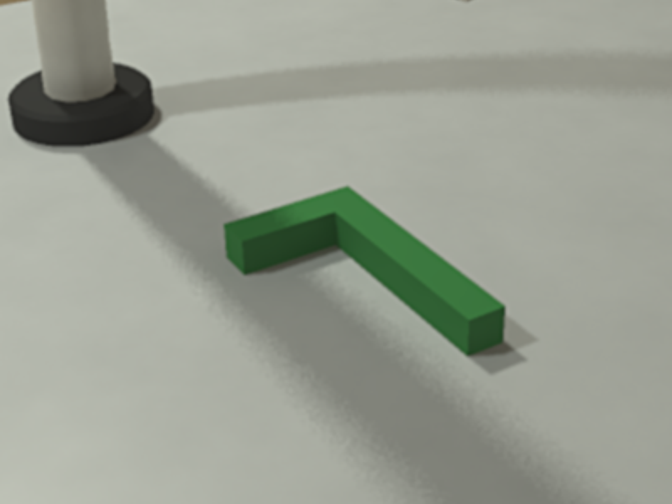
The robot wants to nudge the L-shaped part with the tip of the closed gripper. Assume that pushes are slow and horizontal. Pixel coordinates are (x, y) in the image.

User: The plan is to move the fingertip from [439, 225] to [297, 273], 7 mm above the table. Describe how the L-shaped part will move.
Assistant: It slides, and turns counterclockwise by about 25° (seen from above).
